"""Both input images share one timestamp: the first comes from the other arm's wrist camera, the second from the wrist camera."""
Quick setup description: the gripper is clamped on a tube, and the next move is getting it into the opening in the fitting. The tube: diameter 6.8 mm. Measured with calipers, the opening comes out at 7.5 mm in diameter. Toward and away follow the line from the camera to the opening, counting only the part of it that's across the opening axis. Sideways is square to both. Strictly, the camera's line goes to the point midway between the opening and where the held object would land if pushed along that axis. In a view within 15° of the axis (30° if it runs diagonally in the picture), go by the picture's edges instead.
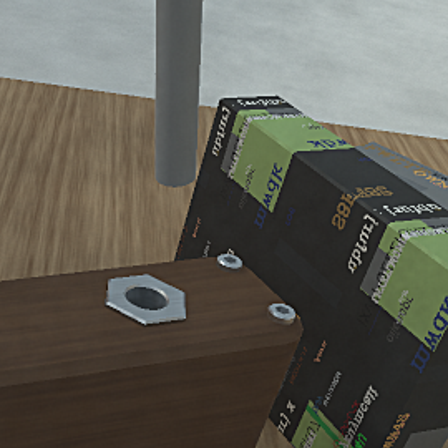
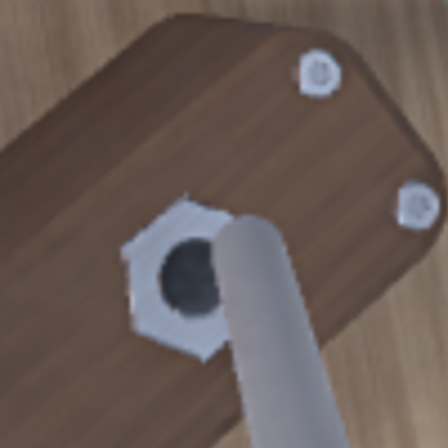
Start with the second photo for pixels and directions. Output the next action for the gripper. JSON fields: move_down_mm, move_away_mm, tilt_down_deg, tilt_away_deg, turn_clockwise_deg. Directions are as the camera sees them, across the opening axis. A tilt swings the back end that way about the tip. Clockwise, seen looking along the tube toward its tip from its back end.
{"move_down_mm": 4.5, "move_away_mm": 3.2, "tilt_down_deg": -14, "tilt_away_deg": 5, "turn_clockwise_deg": 0}
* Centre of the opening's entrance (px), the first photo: (146, 296)
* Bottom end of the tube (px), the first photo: (175, 175)
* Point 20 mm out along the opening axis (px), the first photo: (172, 199)
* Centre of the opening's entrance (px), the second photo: (196, 278)
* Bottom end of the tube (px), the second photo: (248, 252)
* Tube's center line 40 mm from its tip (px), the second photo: (294, 424)
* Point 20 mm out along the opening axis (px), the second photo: (251, 311)
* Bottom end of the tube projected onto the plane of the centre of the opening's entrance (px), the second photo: (189, 222)
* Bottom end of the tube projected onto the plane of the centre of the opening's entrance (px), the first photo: (147, 280)
